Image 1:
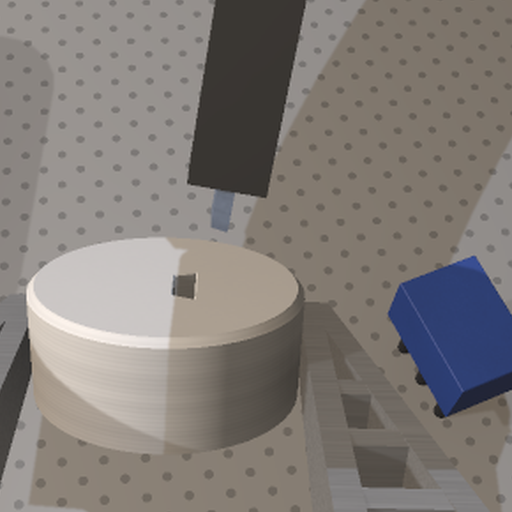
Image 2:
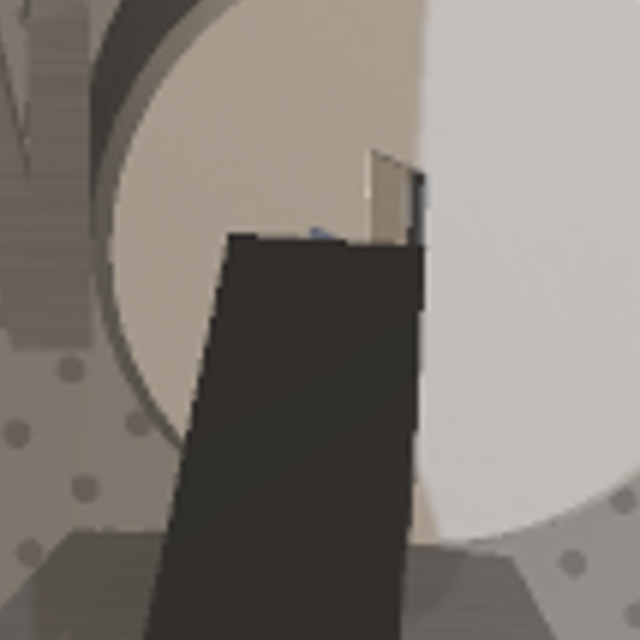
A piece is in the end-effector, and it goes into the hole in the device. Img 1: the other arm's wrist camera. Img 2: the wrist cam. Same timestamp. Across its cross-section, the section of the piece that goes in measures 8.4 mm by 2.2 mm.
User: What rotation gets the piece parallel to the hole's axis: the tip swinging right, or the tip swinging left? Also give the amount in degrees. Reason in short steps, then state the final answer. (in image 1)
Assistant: Tip at (219,221)
20 mm back along its center line: (247,63)
If it were straight, that would be at (223,60)
The difference has a component of 23.8 px right
At about 8.28 px/mm, that's 23.8 / 8.28 = 2.9 mm
Its tail end leans asin(2.9 / 20) = 8° that way, so its tip points left
Answer: right, 8°

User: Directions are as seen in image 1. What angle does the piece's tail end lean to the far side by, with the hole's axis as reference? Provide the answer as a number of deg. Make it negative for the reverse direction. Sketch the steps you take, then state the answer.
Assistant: If it were straight, the piece would be seen about 72° from end-on
It's seen about 72° from end-on
Its tail end leans 72 - 72 = 0°
Answer: 0

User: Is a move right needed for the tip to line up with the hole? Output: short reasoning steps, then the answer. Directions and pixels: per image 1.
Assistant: Tip at (219,221), hole at (184,284)
Gap along the axis ≈ 9.1 mm
Pushed straight in, it lands at (217,286)
Its miss has a component of 32.7 px right
Scale that way ≈ 7.36 px/mm
Offset = 32.7 / 7.36 = 4.4 mm
Answer: no

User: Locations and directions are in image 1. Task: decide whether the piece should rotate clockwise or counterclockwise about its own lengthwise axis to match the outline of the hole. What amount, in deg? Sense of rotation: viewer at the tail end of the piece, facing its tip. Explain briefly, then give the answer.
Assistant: Across its tip, its midline runs from (210,219) to (227,222)
Matched to the hole, that would run from (210,219) to (227,222)
So it's rolled about 0°
Answer: 0°

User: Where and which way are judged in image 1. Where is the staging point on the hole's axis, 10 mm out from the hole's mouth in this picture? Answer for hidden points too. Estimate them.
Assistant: (185,213)

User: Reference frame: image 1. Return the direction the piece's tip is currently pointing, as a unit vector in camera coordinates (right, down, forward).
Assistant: [-0.18, 0.86, 0.48]

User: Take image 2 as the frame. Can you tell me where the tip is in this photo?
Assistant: (330,299)

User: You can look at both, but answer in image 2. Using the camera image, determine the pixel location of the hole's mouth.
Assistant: (394,237)

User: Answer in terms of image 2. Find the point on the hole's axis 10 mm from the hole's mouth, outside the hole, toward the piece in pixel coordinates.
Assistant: (415,308)

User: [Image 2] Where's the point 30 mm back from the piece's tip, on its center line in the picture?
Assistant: (295,561)

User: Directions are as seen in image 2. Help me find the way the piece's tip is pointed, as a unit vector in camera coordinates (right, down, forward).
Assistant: [-0.03, -0.55, 0.83]

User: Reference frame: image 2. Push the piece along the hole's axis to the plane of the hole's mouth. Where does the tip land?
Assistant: (314,234)
